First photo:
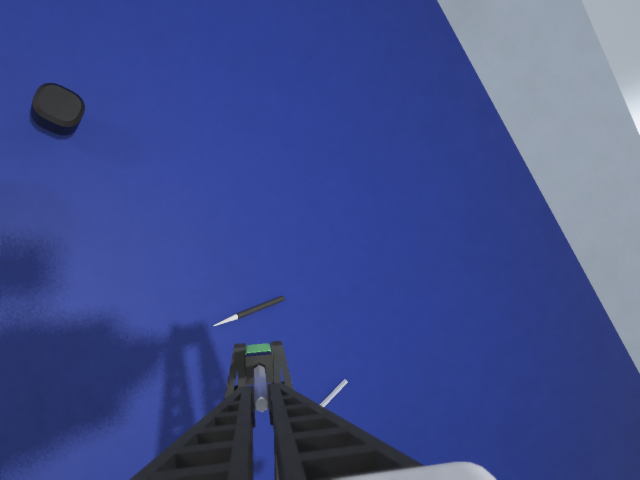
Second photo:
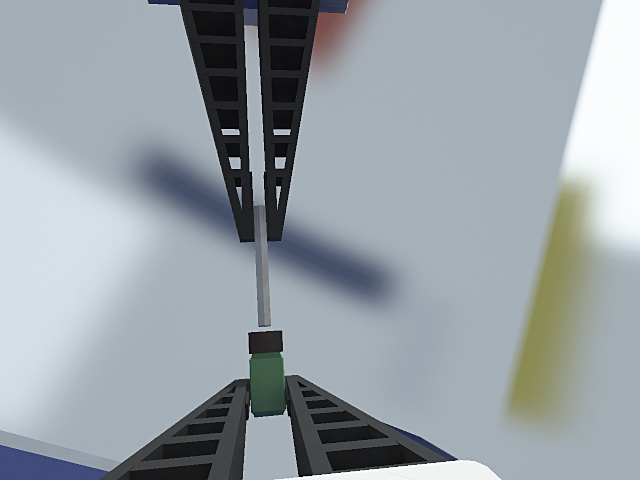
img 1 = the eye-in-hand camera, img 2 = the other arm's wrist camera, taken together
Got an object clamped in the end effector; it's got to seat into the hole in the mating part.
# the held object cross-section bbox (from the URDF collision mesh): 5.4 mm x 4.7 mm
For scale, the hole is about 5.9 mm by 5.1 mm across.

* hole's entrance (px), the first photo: [259, 369]
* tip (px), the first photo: [259, 370]
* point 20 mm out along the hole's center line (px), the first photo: [260, 381]
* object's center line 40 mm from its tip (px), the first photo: [261, 398]
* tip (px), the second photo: [264, 326]
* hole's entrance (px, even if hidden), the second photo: [264, 332]
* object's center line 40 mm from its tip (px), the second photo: [260, 223]
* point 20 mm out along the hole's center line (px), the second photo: [262, 278]
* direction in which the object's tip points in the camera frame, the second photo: [0.07, 0.97, -0.22]
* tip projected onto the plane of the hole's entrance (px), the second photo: [264, 332]
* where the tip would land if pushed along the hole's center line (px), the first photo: [259, 369]
